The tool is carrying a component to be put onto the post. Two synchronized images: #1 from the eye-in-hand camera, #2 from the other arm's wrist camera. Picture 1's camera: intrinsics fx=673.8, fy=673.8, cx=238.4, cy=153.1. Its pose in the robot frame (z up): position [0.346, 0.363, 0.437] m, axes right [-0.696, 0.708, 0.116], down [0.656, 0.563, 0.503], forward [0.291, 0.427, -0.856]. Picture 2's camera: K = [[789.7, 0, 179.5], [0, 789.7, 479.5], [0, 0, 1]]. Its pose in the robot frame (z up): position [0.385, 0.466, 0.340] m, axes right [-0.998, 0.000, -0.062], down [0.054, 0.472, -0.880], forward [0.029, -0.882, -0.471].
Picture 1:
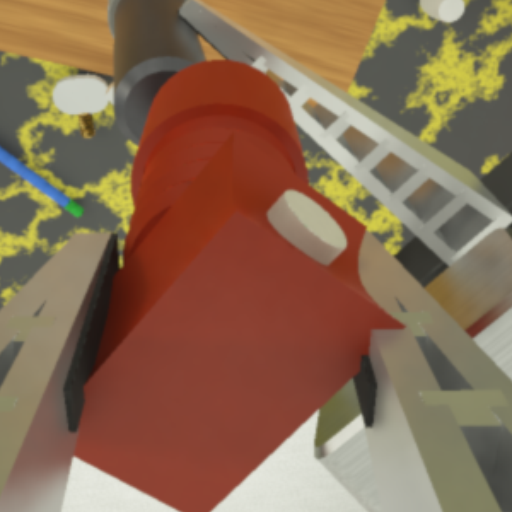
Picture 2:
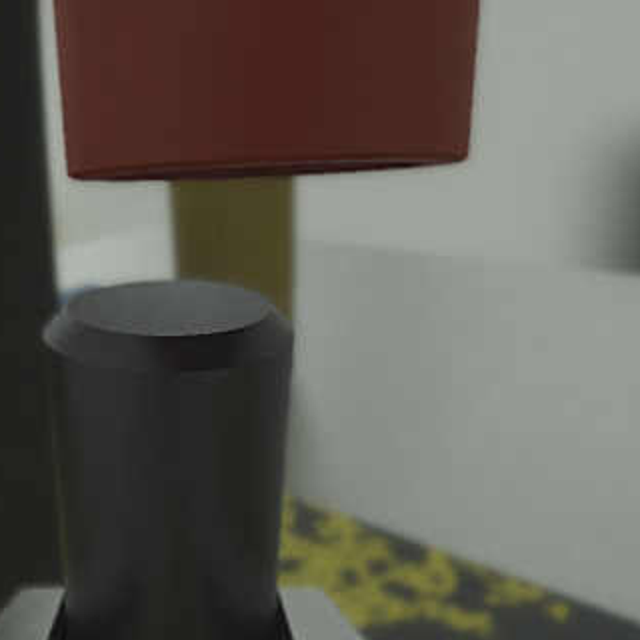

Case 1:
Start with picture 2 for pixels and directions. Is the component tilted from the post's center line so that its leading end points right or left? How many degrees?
Right, 3°
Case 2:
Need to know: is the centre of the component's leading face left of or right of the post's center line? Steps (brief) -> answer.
Leading end at [262, 172], post at [169, 304]
Gap along the axis ≈ 10.6 mm
Pushed straight on, it lands at [255, 327]
Its miss has a component of 86.3 px right
Scale that way ≈ 13.14 px/mm
Offset = 86.3 / 13.14 = 6.6 mm
Final answer: Right
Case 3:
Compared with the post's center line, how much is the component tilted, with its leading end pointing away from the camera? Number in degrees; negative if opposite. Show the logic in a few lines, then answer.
If it were straight, the component would be seen about 83° from end-on
It's seen about 92° from end-on
Its rear end leans 92 - 83 = 9° farther from the camera, so its leading end points closer to the camera
Final answer: -9
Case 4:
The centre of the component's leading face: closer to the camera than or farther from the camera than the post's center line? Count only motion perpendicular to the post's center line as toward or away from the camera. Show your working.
Picture 2: leading end at [262, 172], post at [169, 304]
Picture 1: leading end at [220, 130], post at [167, 111]
Let g be the gap along the axis, d the offset away from picture 2's camera, and s the offset to the right in picture 2
s ≈ 6.6 mm
In picture 2 it looks 8.5 mm out along the axis: 0.96 g + 0.27 d - 0.01 s = 8.5
In picture 1 it looks 4.8 mm out along the axis: 0.41 g - 0.72 d - 0.56 s = 4.8
Solving: g = 10.6 mm, d = -5.8 mm
Final answer: Closer
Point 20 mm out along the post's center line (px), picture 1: [175, 160]
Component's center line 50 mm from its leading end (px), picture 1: [217, 296]
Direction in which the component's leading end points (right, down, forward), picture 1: [-0.02, -0.39, 0.92]
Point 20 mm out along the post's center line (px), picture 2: [167, 12]
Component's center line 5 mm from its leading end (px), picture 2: [262, 89]
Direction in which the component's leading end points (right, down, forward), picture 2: [0.04, 0.94, 0.33]
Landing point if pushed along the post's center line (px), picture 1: [213, 106]
